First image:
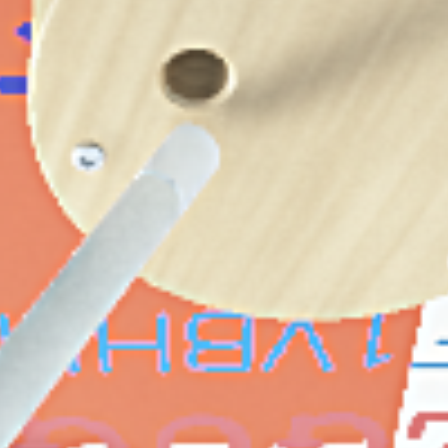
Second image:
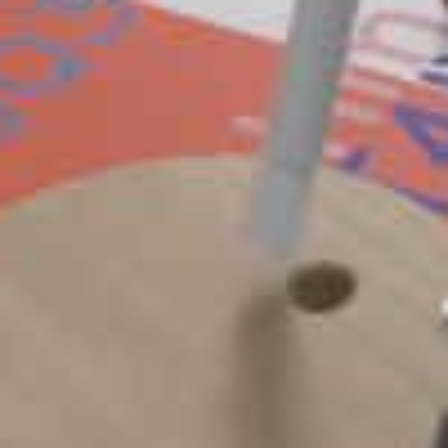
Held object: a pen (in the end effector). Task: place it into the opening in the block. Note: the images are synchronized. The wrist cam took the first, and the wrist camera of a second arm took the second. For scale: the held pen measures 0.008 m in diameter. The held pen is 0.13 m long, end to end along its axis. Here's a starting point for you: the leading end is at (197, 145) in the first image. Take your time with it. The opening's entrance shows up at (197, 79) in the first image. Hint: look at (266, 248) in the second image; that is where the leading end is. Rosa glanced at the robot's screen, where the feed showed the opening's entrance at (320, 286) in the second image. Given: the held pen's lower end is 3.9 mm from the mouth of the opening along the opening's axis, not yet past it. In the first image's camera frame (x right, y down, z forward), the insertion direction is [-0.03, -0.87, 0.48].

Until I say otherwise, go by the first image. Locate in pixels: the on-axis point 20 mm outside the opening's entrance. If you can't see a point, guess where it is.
(200, 187)

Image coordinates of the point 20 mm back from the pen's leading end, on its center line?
(131, 231)

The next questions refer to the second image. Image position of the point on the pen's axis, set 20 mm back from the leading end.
(301, 106)

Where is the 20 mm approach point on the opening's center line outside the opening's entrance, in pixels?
(309, 169)

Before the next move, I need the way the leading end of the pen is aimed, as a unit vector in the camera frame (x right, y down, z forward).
[-0.29, 0.86, 0.41]

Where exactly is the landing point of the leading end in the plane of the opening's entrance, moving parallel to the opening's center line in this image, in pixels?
(269, 269)

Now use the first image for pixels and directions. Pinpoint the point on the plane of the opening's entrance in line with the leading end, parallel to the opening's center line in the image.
(197, 125)

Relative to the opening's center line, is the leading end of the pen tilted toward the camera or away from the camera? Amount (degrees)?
Away, 7 degrees

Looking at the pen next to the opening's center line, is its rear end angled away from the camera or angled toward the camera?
Toward

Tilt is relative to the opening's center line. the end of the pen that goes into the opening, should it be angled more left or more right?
left

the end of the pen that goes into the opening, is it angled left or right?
right

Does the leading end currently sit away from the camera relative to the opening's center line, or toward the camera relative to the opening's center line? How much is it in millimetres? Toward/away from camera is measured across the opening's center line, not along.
Away, 8 mm

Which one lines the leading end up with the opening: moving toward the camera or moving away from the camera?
Toward

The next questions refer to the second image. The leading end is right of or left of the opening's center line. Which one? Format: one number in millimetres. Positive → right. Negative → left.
-7

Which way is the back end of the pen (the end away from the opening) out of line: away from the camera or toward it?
Away from the camera

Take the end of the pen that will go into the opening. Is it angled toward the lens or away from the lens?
Toward the lens
